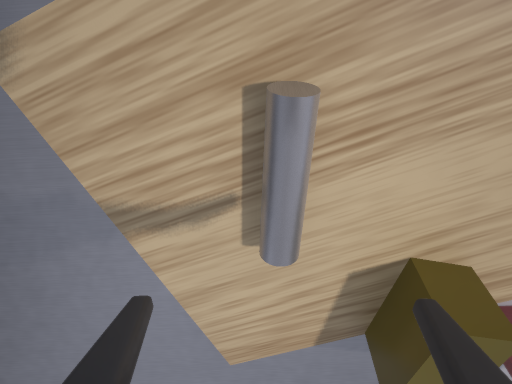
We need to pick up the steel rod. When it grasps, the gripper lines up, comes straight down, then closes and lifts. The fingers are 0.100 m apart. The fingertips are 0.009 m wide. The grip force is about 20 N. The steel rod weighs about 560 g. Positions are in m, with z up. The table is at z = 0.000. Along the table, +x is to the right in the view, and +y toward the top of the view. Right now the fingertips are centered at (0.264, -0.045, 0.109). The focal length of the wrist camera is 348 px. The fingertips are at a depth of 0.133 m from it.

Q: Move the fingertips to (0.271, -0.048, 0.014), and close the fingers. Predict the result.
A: It's held firmly, and lifts cleanly.

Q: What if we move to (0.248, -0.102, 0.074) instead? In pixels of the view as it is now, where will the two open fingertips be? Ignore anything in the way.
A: (158, 318) and (337, 320)

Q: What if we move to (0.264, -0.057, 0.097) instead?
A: (163, 299) and (397, 302)

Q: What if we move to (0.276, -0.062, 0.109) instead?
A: (189, 330) and (433, 333)
